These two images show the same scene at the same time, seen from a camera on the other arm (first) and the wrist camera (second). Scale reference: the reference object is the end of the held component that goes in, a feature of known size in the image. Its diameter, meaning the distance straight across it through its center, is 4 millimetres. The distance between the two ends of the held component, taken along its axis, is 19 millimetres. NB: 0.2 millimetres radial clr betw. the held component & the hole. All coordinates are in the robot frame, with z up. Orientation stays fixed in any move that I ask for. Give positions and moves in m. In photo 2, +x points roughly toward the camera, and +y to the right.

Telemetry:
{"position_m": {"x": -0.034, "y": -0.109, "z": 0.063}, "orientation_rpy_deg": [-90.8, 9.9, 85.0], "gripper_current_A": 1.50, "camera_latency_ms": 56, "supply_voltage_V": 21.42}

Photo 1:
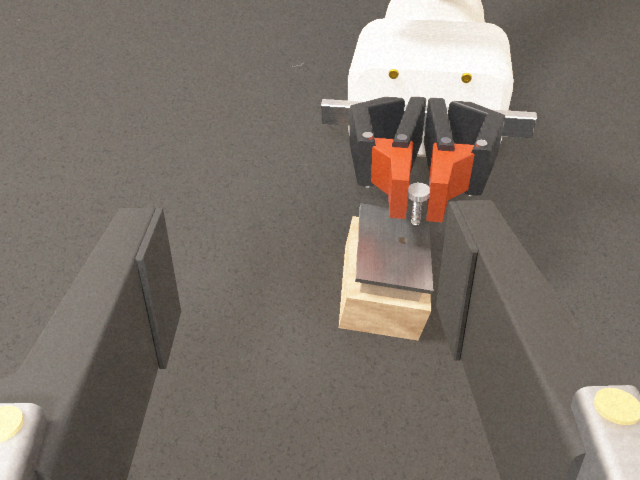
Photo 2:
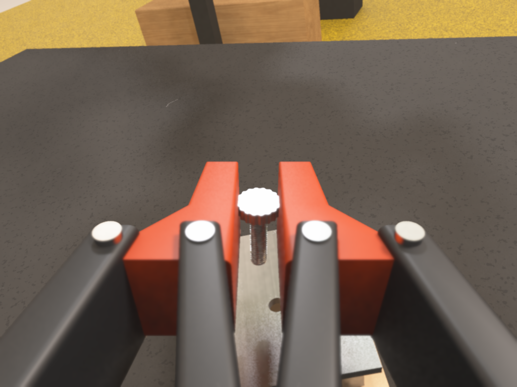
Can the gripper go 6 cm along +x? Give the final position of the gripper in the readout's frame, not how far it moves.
{"x": 0.026, "y": -0.109, "z": 0.063}
